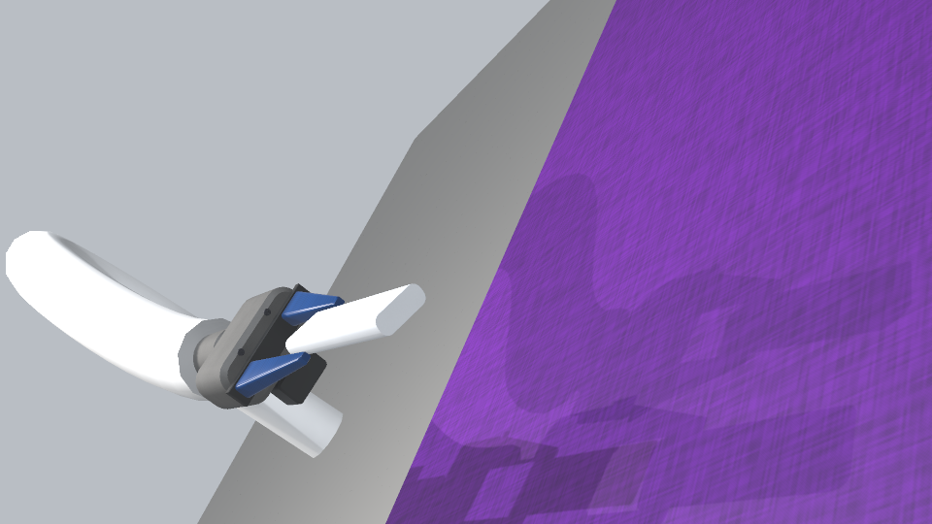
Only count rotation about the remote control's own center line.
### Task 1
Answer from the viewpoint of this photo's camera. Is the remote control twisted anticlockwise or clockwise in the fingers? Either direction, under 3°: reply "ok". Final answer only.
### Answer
Clockwise
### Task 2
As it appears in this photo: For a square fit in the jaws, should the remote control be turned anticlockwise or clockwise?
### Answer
Anticlockwise
